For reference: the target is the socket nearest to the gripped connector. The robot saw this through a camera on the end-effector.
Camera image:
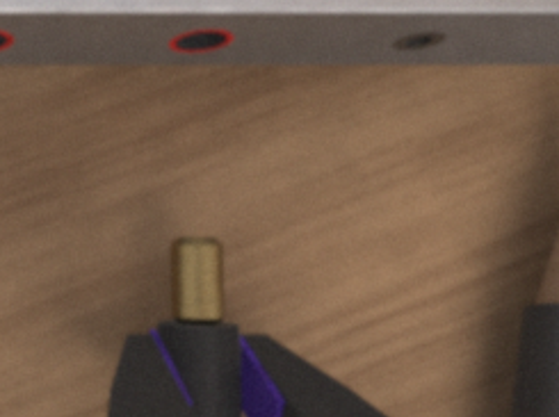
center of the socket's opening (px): (200, 41)
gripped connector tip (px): (196, 237)
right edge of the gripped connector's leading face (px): (214, 237)
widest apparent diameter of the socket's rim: 52 px
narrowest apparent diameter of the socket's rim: 18 px
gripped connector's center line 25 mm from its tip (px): (199, 392)
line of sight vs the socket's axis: 69 degrees
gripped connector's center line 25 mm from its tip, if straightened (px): (209, 395)
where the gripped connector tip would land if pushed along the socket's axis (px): (179, 43)

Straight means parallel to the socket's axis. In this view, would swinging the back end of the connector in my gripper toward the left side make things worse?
Yes

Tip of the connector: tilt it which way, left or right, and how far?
4° to the left

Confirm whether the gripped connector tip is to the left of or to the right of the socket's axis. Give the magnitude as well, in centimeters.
left, 0.36 cm

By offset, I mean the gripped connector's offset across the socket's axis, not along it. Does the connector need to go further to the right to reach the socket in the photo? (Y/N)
Y

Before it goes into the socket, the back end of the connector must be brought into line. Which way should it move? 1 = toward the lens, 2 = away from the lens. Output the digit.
1

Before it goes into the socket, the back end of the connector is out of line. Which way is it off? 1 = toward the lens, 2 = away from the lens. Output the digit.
2
